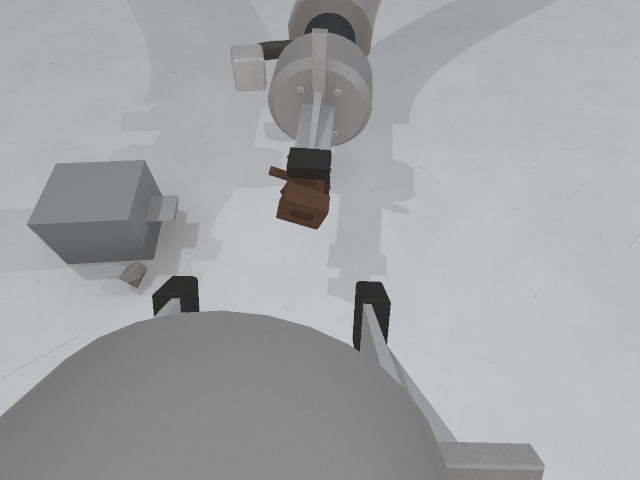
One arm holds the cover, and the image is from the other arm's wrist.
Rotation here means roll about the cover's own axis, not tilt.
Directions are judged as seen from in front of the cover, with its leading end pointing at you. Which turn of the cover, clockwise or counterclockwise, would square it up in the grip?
Counterclockwise
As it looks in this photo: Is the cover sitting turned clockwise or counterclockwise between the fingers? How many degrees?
19.5° clockwise
